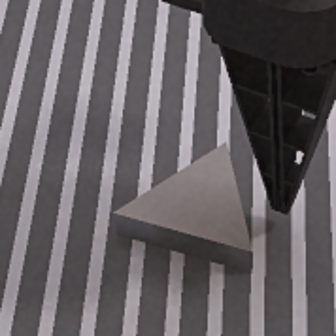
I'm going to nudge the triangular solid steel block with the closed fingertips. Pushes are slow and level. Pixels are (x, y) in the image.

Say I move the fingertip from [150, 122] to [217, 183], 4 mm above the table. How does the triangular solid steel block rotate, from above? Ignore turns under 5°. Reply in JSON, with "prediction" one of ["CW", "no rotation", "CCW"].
{"prediction": "CW"}
